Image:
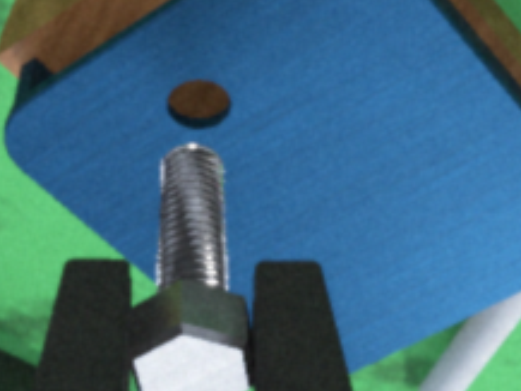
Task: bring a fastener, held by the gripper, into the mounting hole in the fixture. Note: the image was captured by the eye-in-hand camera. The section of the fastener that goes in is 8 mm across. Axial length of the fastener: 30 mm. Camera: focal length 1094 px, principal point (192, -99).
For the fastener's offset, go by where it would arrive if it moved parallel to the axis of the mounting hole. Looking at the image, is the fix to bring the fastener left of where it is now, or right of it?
The fix is to bring it right.

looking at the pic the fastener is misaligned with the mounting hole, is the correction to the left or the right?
to the right
